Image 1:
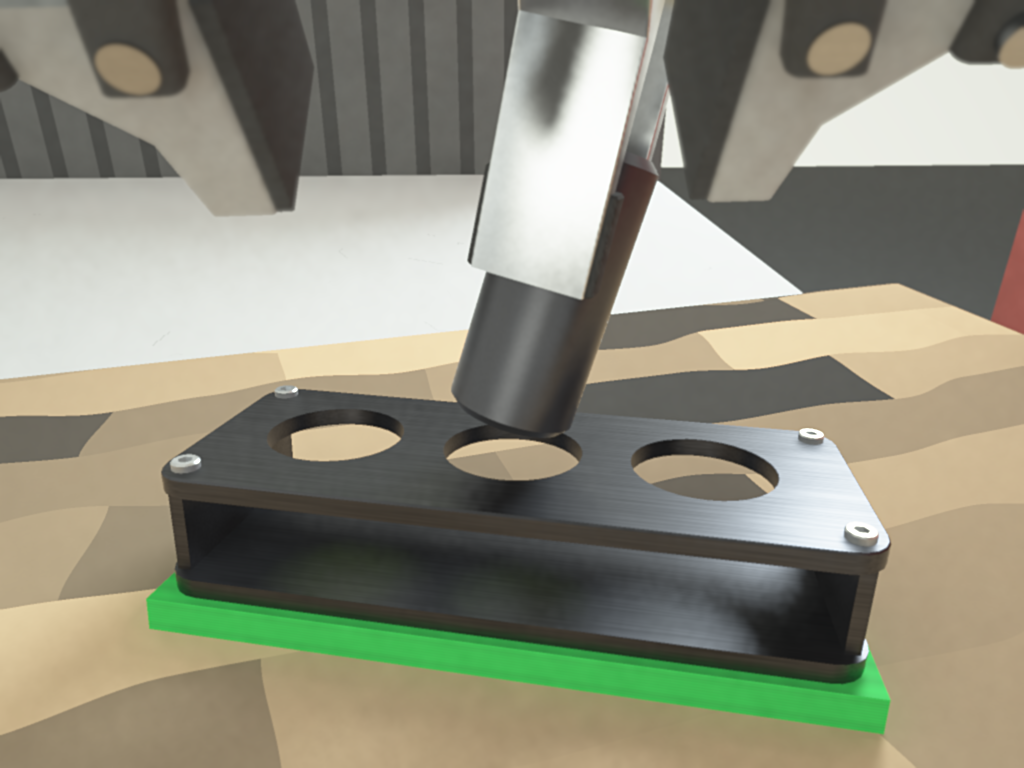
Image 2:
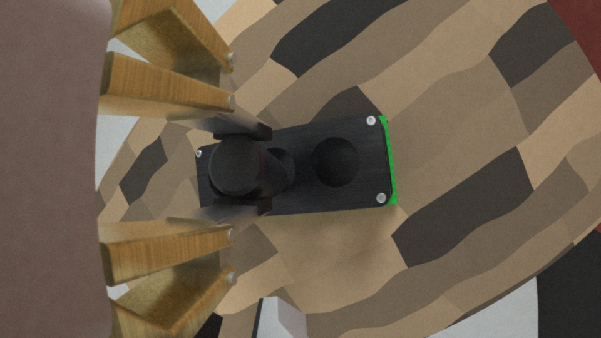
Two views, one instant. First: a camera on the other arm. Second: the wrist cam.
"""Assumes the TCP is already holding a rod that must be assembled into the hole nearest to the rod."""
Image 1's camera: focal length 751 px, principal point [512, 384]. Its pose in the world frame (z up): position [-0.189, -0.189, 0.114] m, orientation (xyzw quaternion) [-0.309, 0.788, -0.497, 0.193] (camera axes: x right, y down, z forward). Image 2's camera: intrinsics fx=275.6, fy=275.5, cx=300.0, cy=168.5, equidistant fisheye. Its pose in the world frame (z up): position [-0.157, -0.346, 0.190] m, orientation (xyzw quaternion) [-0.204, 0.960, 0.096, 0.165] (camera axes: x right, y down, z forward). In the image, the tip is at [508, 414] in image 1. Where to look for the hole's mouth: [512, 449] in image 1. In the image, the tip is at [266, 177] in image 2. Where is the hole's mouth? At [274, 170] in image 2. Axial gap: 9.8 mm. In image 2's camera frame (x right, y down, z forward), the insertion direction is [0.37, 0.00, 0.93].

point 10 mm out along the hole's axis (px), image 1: [514, 406]
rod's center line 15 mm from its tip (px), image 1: [530, 347]
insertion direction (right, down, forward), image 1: [-0.02, 0.95, 0.32]
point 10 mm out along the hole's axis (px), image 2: [266, 170]
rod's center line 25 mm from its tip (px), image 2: [255, 173]
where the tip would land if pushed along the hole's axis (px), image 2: [274, 177]
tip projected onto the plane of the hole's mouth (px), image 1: [507, 456]
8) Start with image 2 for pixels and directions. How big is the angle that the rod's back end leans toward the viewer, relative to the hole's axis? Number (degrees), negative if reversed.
+14.7
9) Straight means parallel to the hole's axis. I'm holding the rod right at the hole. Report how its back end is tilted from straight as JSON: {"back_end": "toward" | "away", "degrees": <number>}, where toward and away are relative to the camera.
{"back_end": "toward", "degrees": 14.7}
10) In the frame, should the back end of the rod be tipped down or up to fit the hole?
down
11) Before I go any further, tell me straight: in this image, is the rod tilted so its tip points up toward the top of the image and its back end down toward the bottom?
No
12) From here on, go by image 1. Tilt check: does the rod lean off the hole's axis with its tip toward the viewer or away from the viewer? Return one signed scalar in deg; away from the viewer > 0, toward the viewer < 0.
-3.1
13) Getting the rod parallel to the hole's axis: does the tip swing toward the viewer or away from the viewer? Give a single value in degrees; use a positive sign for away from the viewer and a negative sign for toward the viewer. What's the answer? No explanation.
+3.1
